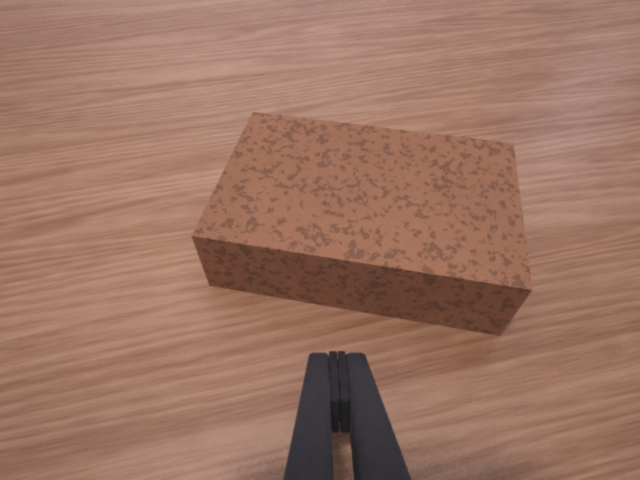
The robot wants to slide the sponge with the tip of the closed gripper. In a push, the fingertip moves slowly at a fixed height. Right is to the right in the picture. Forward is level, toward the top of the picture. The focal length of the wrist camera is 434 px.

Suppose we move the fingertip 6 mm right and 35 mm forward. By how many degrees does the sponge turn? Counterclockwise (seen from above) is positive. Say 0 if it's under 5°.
0
